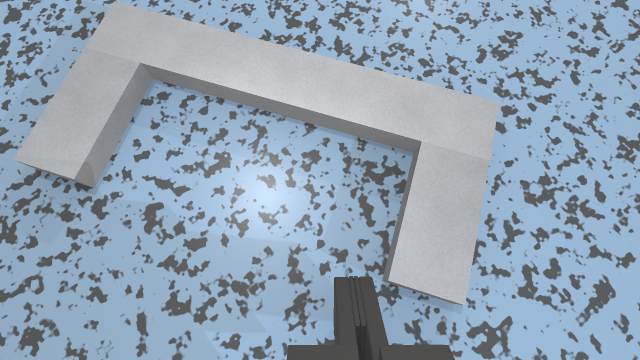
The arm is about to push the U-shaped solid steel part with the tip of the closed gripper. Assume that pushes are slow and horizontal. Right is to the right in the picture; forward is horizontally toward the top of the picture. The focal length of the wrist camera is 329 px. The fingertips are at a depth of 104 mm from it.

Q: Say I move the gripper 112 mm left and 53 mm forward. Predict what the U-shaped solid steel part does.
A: It slides, and turns clockwise by about 10° (seen from above).

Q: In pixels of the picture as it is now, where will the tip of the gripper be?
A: [42, 145]

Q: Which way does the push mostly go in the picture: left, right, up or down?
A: left

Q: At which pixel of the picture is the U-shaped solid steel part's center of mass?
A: [274, 112]
